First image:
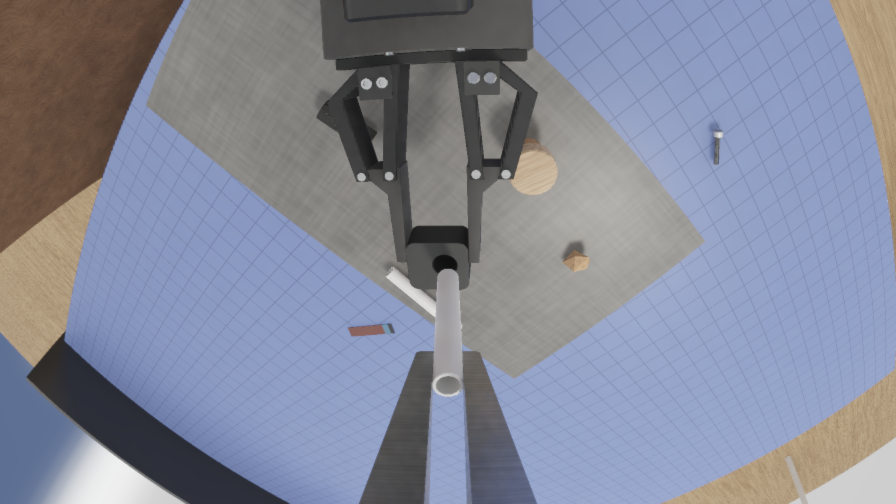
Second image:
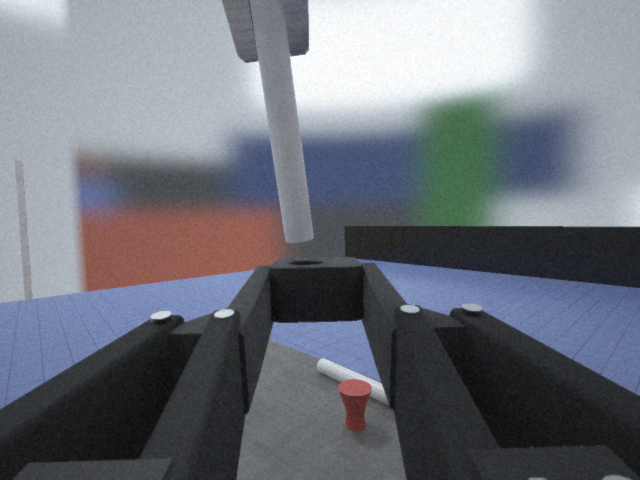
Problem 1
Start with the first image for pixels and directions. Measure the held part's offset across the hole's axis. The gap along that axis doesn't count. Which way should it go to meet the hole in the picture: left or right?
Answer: Left
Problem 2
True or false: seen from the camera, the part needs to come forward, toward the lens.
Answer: True
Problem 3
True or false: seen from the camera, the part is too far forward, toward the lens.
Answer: False
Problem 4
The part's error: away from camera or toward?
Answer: Away from the camera.
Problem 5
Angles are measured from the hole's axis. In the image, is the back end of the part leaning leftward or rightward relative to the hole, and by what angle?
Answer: Rightward, 4°
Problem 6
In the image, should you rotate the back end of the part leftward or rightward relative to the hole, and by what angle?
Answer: Leftward, 4°
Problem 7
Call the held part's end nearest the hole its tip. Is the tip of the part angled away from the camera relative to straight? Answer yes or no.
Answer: yes
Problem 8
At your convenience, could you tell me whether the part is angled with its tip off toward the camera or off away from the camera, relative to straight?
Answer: Away
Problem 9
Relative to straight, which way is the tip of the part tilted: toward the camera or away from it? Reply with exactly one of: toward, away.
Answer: away
